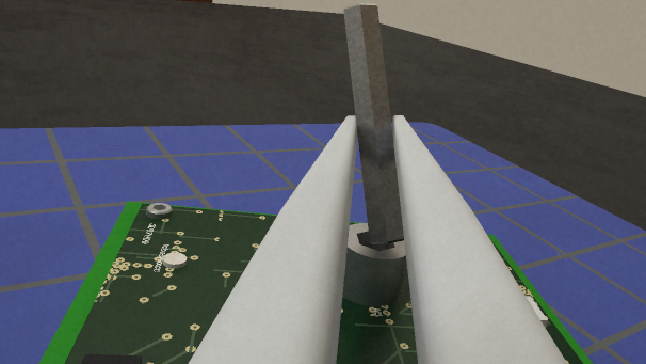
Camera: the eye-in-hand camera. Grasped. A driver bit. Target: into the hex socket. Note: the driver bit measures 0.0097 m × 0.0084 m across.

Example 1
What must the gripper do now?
Swing the driver bit's top 19° to the right and 19° nearer to the camera, pivoting on its tip. Twist it 12° anticlockwise, as seen from its top. Shift the driver bit 2.9 mm to the left and 4.6 mm further from the camera. Then push it straight in.
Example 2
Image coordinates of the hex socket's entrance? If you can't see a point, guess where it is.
(375, 240)
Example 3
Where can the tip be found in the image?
(387, 241)
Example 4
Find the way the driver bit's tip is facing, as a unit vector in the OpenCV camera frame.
[0.12, 0.99, -0.11]
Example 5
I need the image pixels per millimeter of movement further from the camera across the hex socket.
1.9
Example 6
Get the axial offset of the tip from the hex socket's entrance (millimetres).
2.8 mm
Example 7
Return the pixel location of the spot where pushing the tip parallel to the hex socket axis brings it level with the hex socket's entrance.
(385, 251)
